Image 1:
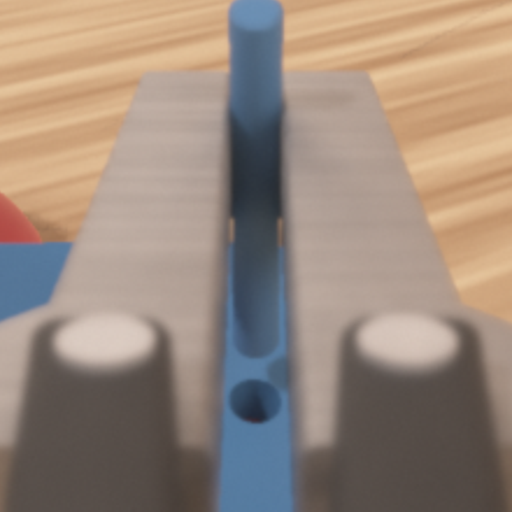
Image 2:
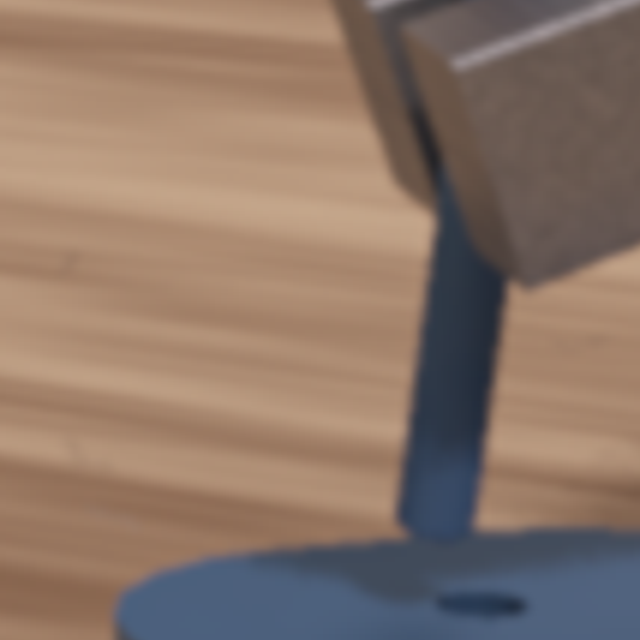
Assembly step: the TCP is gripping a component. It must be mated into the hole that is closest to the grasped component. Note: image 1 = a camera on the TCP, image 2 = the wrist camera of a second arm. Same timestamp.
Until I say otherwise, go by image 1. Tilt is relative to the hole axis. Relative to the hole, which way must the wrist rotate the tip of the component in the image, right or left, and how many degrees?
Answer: Left, 4 degrees

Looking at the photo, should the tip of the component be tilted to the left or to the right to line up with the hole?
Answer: To the left.

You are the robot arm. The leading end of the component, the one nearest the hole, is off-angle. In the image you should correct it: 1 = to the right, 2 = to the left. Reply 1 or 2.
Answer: 2

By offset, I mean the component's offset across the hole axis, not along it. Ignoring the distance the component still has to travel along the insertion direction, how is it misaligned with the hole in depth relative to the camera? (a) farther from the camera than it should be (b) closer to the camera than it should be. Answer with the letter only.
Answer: a

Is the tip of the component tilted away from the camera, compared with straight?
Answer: Yes

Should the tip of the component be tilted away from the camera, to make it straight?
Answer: No
